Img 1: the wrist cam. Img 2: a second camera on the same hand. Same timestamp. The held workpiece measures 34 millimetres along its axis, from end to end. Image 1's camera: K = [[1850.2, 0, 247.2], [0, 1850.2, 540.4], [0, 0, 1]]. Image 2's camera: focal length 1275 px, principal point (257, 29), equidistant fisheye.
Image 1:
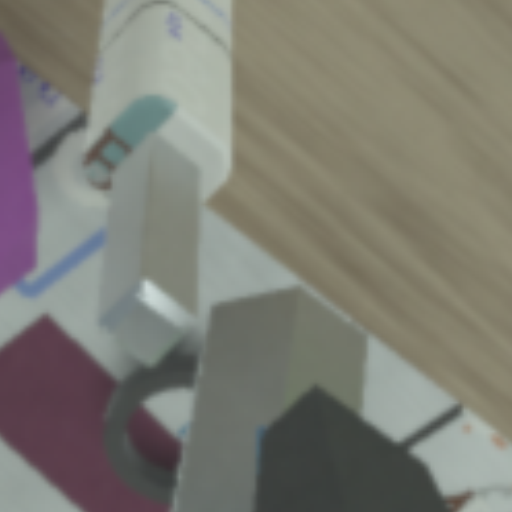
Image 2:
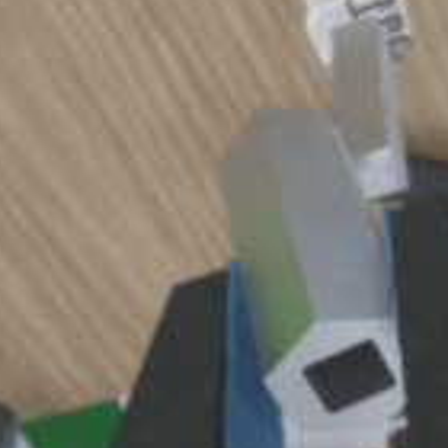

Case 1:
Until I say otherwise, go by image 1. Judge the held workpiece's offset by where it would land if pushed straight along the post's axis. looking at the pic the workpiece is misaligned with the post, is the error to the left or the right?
to the right

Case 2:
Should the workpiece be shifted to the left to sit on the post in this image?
Yes

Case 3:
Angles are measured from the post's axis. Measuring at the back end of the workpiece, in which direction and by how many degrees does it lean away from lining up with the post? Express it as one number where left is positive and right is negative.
+6°

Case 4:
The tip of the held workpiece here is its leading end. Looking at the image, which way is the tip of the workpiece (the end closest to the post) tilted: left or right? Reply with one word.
right

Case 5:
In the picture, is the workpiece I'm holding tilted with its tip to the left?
No

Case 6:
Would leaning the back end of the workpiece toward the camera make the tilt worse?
No
